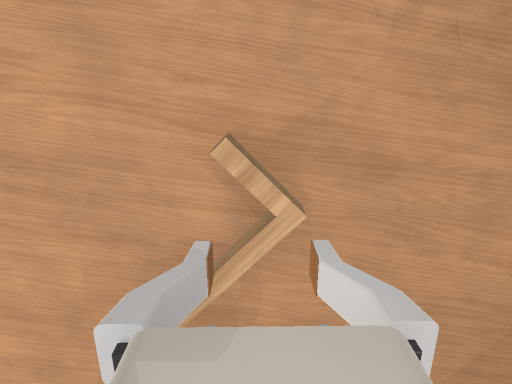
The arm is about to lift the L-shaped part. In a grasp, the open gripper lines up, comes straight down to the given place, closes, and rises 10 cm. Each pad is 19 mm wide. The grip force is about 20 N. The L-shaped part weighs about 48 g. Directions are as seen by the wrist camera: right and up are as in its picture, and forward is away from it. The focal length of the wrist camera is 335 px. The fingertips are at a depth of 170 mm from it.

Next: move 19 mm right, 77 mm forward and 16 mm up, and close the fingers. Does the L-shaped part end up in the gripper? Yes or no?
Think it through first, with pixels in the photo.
Open fingertips: (252, 216) and (319, 215)
Their height above the table: 18 mm
Way in: clear.
The fingers overlap it by 7 mm from their tips.
Width at the pads: 31 mm
Once gripped, the pads press on it about 20° from head-on.
Weight: about 48 g
Center of mass: (236, 238), 42 mm horizontally from the middle of where it's gripped
The pads can hold that.
Answer: Yes

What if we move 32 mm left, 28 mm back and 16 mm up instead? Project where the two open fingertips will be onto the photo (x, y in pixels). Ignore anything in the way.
(128, 232) and (244, 231)

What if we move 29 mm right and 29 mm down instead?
(270, 315) and (367, 314)
